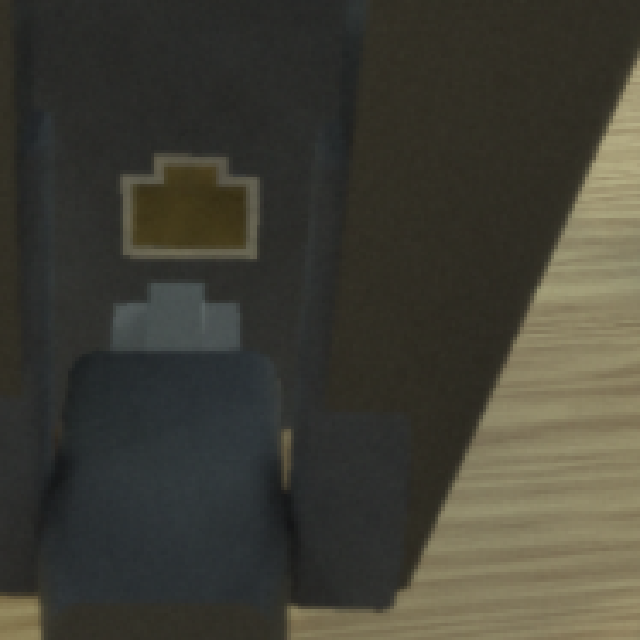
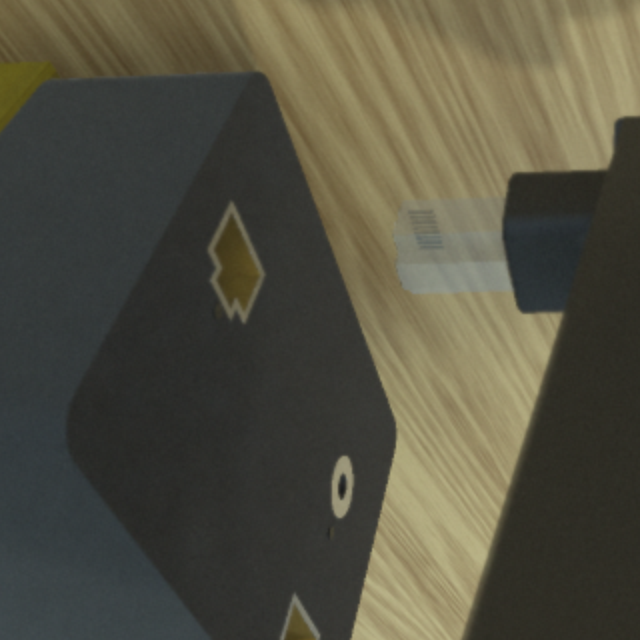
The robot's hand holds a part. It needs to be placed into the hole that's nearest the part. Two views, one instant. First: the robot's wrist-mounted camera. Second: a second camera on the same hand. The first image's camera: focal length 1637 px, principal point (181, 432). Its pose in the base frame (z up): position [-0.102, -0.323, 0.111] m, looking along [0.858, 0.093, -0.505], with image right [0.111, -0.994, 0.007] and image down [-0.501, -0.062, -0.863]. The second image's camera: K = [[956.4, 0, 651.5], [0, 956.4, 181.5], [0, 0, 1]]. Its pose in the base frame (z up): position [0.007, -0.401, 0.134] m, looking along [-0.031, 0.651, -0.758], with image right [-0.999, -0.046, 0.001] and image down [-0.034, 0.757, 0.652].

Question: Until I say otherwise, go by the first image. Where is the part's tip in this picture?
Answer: (177, 333)
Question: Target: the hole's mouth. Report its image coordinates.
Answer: (190, 216)
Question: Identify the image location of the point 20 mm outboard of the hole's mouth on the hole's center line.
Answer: (187, 298)
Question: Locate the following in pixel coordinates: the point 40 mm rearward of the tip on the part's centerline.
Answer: (165, 576)
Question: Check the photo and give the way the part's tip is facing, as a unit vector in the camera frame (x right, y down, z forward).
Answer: [0.02, -0.51, 0.86]
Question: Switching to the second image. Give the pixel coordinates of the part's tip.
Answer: (405, 247)
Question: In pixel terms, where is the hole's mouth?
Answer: (237, 262)
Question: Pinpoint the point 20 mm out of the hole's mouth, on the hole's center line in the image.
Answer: (384, 258)
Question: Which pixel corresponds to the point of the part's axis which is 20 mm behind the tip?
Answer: (550, 242)
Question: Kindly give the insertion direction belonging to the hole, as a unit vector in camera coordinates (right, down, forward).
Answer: [-1.00, 0.04, 0.03]
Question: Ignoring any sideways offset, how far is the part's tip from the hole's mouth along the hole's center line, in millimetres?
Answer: 22.2 mm
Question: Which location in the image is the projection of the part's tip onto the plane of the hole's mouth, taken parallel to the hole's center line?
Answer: (246, 253)
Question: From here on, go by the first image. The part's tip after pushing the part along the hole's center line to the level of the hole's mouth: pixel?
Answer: (181, 240)
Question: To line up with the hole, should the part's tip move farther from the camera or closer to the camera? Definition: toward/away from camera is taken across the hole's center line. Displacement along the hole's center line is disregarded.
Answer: closer
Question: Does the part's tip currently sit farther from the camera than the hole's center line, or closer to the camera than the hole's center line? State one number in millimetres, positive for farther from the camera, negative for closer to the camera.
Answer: 2.8
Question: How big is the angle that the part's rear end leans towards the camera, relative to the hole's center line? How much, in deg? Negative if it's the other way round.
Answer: 0
